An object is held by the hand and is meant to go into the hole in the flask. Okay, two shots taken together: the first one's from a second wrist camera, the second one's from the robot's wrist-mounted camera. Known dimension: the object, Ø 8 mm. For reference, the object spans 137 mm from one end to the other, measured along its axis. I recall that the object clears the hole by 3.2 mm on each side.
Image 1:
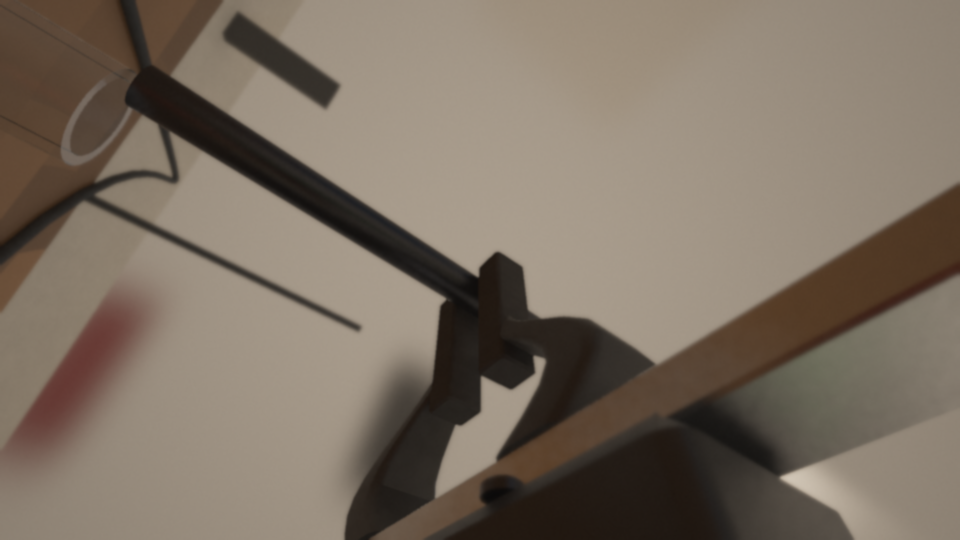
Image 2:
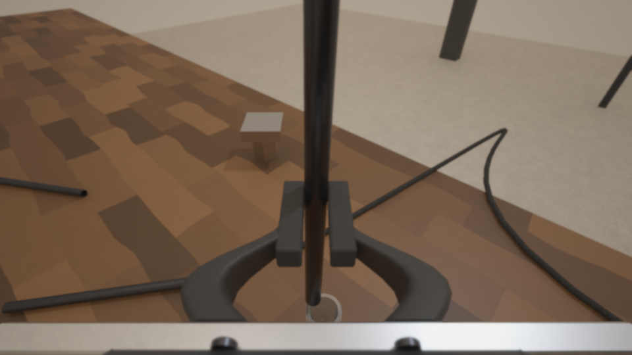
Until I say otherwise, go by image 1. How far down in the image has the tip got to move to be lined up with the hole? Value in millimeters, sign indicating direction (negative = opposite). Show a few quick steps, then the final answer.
Tip at (141, 85), hole at (102, 117)
Gap along the axis ≈ 1.5 mm
Pushed straight in, it lands at (131, 79)
Its miss has a component of 47.1 px up in the image
Scale that way ≈ 6.25 px/mm
Offset = 47.1 / 6.25 = 7.5 mm
So: 7.5
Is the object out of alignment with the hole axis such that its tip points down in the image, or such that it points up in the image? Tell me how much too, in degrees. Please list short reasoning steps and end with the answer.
Tip at (141, 85)
50 mm back along its center line: (397, 247)
If it were straight, that would be at (401, 241)
The difference has a component of 7.0 px down in the image
At about 4.81 px/mm, that's 7.0 / 4.81 = 1.5 mm
Its back end leans asin(1.5 / 50) = 2° that way, so its tip points up in the image
So: Up, 2 deg
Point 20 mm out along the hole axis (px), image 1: (229, 187)
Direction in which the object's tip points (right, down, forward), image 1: [-0.77, -0.51, -0.39]
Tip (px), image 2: (313, 298)
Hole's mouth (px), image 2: (323, 310)
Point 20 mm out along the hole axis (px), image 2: (324, 289)
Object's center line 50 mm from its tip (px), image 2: (314, 236)
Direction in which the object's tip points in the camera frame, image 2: [-0.02, 0.76, 0.65]
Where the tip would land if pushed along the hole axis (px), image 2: (313, 300)
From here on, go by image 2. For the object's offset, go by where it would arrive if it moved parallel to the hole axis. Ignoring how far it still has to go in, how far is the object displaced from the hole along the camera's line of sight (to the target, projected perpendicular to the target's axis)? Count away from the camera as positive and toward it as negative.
+5.3 mm
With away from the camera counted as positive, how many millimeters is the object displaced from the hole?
5.3 mm
